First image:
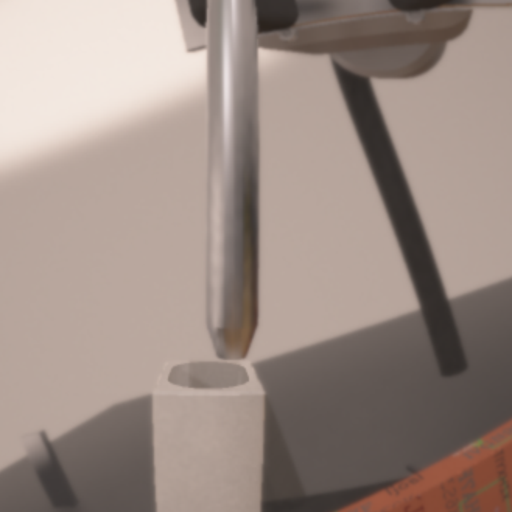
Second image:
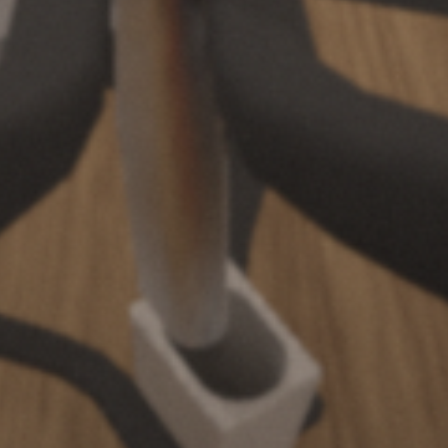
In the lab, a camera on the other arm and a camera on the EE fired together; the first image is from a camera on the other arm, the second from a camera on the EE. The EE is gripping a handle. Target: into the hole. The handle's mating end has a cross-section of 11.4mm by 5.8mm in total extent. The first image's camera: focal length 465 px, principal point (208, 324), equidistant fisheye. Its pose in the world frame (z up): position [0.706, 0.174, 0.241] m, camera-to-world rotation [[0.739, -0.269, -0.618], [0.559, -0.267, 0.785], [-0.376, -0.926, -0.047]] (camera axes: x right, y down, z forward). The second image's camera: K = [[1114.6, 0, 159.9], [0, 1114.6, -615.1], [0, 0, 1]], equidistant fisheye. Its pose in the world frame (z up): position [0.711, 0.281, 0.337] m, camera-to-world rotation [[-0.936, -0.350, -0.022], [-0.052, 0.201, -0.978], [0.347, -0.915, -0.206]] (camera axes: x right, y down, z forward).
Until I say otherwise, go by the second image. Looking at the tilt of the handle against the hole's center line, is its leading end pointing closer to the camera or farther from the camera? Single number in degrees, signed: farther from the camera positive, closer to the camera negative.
-3
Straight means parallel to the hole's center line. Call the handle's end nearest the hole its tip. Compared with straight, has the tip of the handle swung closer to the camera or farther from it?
closer
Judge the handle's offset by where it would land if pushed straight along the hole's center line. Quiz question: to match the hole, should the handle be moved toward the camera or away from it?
Toward it
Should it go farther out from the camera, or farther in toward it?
Farther in toward the camera, 1.5 mm.
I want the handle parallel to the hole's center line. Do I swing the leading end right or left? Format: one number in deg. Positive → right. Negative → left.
-2
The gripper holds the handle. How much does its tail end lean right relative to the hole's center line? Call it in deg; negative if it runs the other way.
-2
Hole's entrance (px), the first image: (208, 373)
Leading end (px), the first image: (231, 352)
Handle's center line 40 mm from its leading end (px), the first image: (231, 23)
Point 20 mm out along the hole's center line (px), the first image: (208, 214)
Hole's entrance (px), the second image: (224, 341)
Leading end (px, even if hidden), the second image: (183, 317)
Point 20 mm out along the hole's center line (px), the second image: (232, 275)
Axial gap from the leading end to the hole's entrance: 3.3 mm
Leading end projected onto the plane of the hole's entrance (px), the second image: (182, 327)
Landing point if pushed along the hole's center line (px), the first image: (230, 380)
